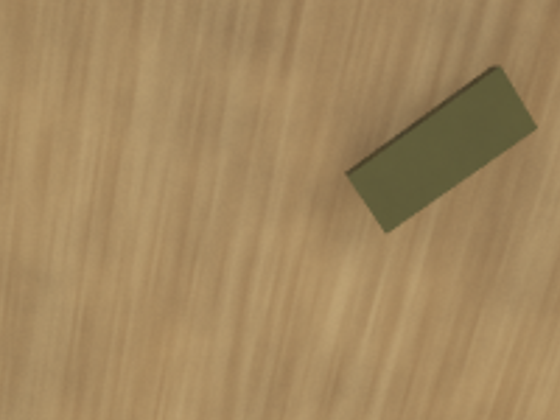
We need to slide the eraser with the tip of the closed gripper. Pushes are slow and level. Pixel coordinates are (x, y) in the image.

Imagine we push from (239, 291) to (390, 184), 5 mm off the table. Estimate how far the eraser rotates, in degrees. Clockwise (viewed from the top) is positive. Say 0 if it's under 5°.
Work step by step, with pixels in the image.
In the image, it goes mostly right.
The center of mass is at (438, 151).
The push's line passes through the center of mass.
Pushing right, through the center of mass, slides it with almost no turn.
Answer: 0
